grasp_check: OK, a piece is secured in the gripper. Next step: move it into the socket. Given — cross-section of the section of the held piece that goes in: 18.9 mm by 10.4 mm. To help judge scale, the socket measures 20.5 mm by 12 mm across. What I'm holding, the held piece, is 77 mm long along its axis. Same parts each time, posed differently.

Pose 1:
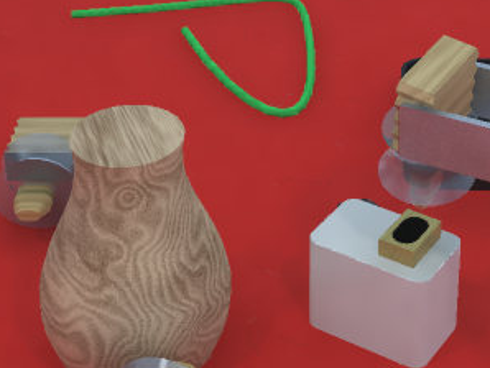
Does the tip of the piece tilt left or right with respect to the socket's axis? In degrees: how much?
3 degrees left
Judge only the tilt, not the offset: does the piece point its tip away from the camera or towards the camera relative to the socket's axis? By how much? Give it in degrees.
7 degrees away
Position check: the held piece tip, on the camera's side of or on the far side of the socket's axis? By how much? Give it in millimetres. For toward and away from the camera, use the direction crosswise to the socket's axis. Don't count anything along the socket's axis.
4 mm to the camera's side

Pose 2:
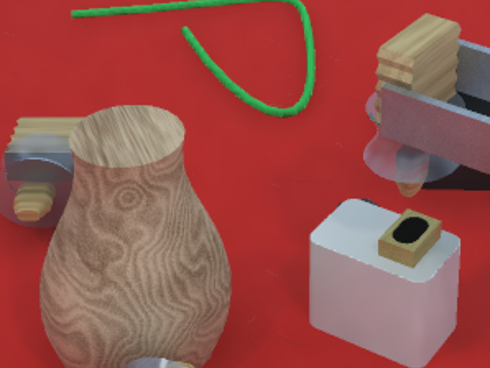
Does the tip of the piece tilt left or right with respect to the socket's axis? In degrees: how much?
1 degree left
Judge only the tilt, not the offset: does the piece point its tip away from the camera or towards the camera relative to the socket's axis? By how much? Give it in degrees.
2 degrees towards
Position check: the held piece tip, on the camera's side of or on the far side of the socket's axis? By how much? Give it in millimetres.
6 mm to the camera's side

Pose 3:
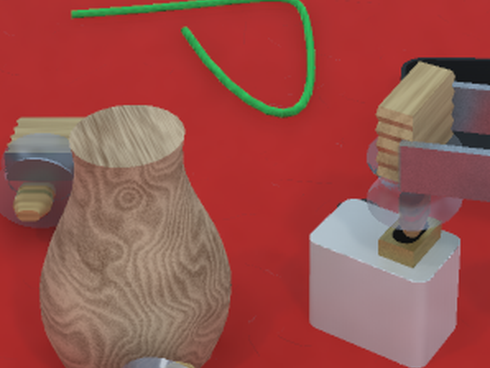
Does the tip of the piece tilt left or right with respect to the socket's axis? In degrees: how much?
1 degree right
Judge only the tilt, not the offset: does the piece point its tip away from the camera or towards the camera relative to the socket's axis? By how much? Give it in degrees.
3 degrees away
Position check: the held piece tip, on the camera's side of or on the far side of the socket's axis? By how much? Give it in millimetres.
0 mm

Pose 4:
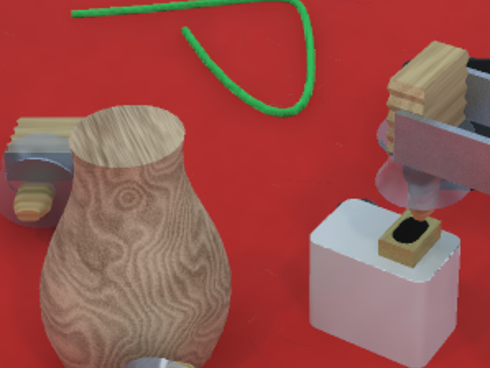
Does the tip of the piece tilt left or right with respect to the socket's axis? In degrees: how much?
0 degrees
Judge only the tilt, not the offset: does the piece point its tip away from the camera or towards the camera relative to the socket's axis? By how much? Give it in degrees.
0 degrees
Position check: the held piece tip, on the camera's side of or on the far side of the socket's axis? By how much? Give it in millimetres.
3 mm to the camera's side

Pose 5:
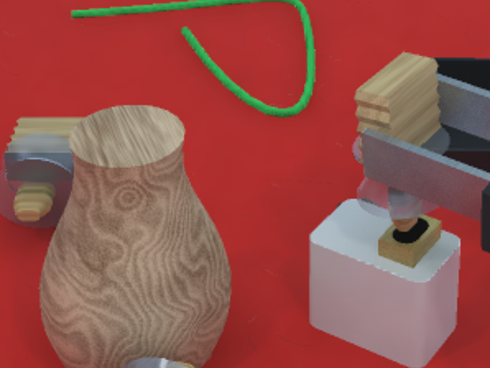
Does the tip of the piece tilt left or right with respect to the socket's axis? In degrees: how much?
5 degrees right
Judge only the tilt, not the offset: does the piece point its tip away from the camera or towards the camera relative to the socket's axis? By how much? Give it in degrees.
3 degrees towards
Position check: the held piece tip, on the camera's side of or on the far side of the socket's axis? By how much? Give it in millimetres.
1 mm to the far side

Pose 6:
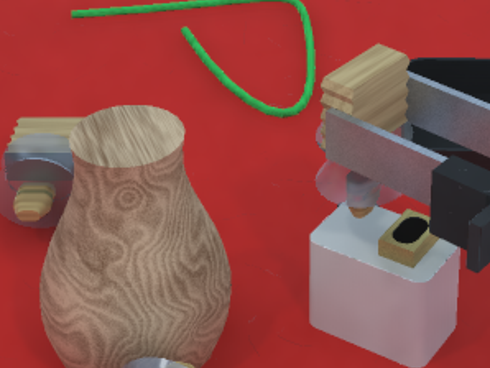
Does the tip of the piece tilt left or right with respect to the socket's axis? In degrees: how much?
0 degrees
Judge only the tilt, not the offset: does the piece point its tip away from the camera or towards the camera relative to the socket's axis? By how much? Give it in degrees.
0 degrees
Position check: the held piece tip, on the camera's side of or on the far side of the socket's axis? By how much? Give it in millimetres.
10 mm to the far side
